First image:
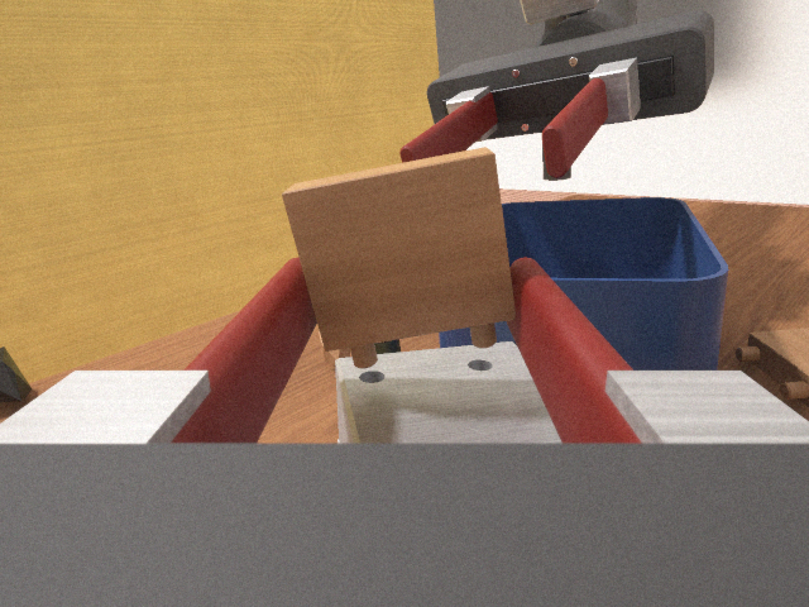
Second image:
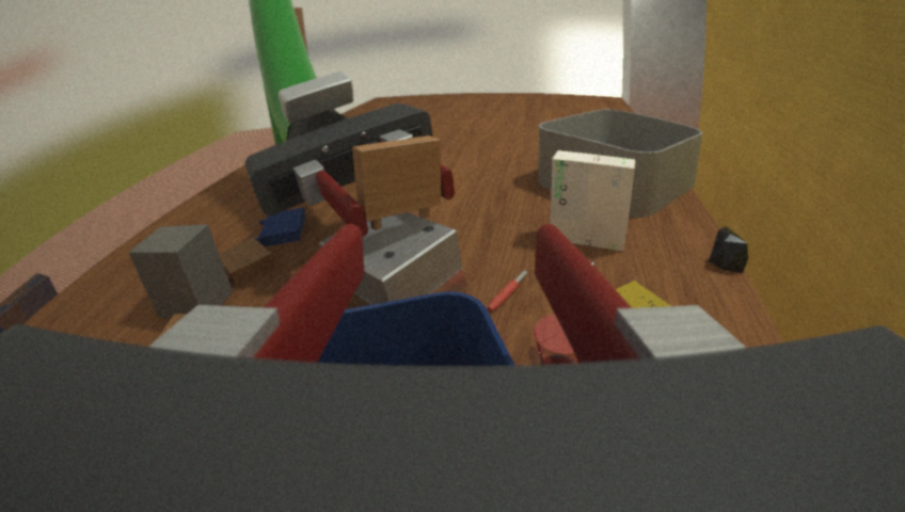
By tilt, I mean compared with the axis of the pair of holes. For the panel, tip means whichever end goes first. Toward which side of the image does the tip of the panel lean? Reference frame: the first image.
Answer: Right
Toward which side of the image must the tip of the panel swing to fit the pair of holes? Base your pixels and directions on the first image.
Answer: Left
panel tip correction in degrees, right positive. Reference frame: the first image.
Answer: -11
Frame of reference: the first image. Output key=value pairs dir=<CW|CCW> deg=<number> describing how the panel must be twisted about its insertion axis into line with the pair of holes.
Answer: dir=CCW deg=14
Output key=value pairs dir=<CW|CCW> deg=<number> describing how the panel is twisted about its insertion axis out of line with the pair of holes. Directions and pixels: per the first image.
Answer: dir=CW deg=14
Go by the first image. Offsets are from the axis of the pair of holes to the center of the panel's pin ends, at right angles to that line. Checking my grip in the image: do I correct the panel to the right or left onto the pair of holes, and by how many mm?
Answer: Right, 0.7 mm
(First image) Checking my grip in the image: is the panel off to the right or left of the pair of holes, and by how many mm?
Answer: Left, 0.7 mm
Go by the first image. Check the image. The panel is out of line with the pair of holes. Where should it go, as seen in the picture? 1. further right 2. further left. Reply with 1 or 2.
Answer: 1
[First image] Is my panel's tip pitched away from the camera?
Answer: Yes.
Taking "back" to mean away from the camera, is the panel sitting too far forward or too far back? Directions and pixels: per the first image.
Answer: too far forward
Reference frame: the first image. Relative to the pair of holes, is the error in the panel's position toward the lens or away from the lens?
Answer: Toward the lens
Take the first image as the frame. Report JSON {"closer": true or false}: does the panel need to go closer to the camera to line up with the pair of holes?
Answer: {"closer": false}
